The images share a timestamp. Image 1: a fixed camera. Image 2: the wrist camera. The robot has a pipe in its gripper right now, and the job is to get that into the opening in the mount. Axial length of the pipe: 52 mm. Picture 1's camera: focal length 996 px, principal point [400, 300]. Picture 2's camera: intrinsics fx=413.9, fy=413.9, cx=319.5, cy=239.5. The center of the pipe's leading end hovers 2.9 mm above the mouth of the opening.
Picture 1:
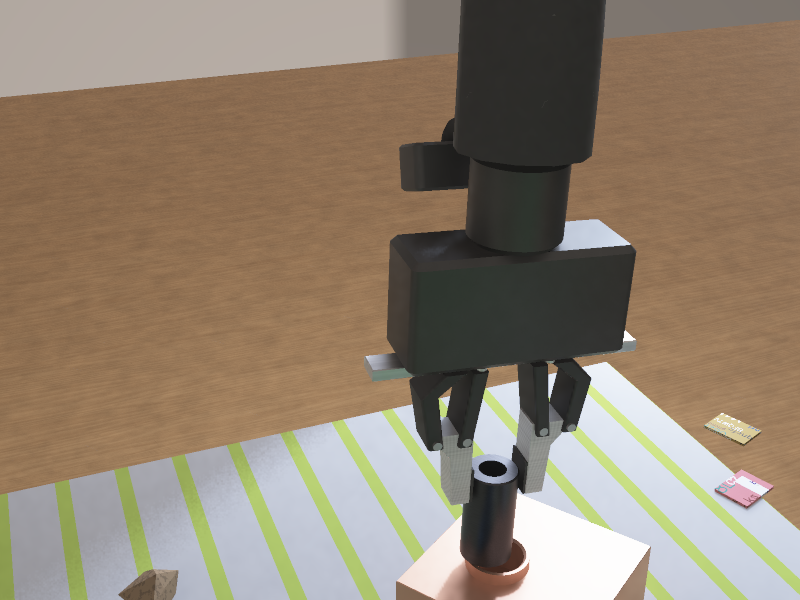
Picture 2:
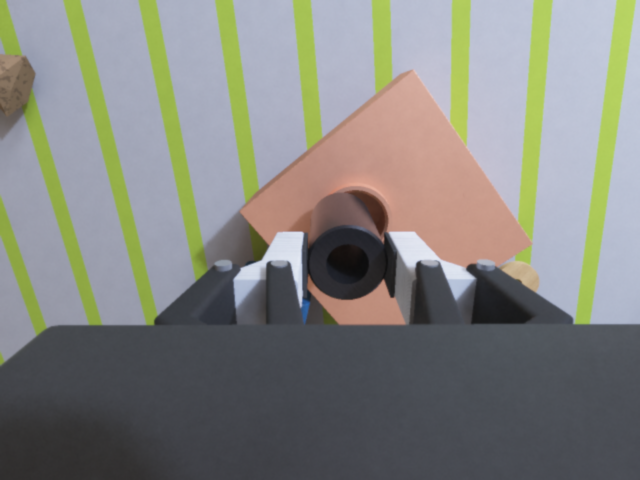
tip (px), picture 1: [485, 550]
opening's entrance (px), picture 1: [497, 553]
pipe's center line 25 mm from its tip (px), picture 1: [488, 511]
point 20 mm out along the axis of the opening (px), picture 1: [499, 523]
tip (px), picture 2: [340, 222]
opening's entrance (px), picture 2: [355, 222]
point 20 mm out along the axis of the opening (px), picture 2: [356, 236]
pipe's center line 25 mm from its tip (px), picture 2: [343, 239]
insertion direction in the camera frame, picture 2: [0.05, -0.33, 0.94]
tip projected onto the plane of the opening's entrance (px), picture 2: [340, 220]
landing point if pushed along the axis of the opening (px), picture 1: [485, 554]
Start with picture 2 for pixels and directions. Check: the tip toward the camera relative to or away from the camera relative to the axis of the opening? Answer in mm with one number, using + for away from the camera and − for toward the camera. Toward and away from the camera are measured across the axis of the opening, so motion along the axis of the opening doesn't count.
-1.4
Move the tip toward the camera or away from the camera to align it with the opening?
away
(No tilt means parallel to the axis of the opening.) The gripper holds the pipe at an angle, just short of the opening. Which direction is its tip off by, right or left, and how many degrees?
Left, 3 degrees
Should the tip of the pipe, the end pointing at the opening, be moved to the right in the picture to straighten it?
Yes
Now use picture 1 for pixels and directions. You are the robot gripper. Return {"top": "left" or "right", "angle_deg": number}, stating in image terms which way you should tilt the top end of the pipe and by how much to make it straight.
{"top": "left", "angle_deg": 2}
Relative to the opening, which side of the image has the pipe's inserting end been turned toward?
Left
